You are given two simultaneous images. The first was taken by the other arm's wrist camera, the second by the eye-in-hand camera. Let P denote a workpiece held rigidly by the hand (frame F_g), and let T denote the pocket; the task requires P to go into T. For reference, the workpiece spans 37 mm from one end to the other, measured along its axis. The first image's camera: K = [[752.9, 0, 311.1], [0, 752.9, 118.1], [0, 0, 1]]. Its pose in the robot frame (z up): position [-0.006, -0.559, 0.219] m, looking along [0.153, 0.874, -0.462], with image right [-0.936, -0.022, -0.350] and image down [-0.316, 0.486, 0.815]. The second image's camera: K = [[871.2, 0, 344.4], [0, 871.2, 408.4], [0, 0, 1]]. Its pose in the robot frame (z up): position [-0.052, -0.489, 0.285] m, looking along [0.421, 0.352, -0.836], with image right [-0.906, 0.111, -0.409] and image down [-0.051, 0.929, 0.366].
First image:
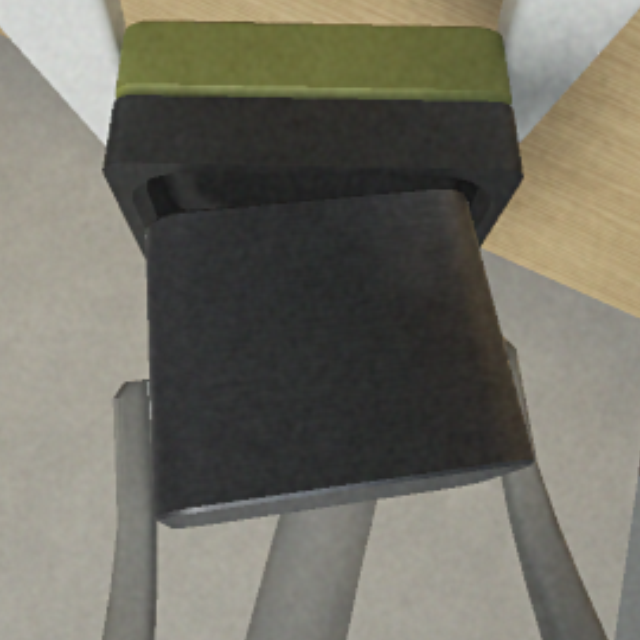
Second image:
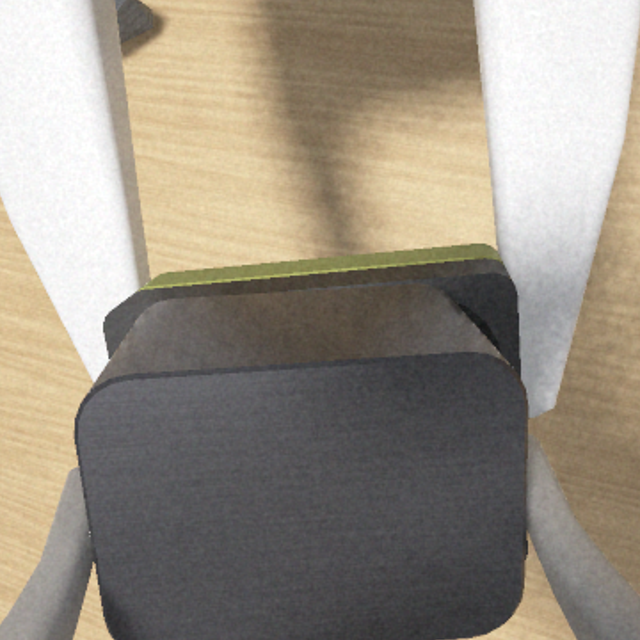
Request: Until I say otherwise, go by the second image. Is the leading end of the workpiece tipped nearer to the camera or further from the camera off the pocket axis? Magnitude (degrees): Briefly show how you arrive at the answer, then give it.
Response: Leading end at (303, 406)
30 mm back along its center line: (309, 491)
If it were straight, that would be at (272, 495)
The difference has a component of 13.2 px nearer to the camera
At about 7.77 px/mm, that's 13.2 / 7.77 = 1.7 mm
Its back end leans asin(1.7 / 30) = 3° that way, so its leading end points further from the camera
Final answer: 3 degrees further

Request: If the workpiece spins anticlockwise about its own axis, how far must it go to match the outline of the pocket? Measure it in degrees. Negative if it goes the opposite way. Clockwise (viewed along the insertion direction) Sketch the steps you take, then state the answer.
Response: Across its leading end, its midline runs from (144, 416) to (458, 395)
Matched to the pocket, that would run from (146, 425) to (458, 386)
So it's rolled about 3° clockwise
Final answer: 3

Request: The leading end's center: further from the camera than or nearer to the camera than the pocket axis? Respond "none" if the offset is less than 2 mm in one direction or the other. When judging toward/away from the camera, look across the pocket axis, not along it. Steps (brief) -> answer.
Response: The second image: leading end at (303, 406), pocket at (321, 444)
The first image: leading end at (304, 242), pocket at (310, 229)
Let g be the gap along the axis, d the offset away from the second image's camera, and s the offset to the right in the second image
s ≈ -4.4 mm
In the second image it looks -4.9 mm out along the axis: 0.4 g + 0.92 d + 0.04 s = -4.9
In the first image it looks 2.1 mm out along the axis: 0.93 g + 0.34 d + 0.14 s = 2.1
Solving: g = 5.7 mm, d = -7.6 mm
Final answer: nearer

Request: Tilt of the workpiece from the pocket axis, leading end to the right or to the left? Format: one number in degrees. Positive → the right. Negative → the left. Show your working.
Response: Leading end at (303, 406)
30 mm back along its center line: (309, 491)
If it were straight, that would be at (272, 495)
The difference has a component of 33.7 px to the right
At about 8.67 px/mm, that's 33.7 / 8.67 = 3.9 mm
Its back end leans asin(3.9 / 30) = 7° that way, so its leading end points to the left
Final answer: -7
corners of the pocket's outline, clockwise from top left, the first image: (135, 176), (490, 182), (443, 269), (171, 265)
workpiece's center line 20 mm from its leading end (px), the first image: (322, 371)
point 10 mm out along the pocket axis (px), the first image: (310, 285)
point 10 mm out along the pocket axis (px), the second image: (314, 471)
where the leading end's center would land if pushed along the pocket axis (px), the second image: (307, 393)
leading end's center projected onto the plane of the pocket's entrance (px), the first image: (304, 209)
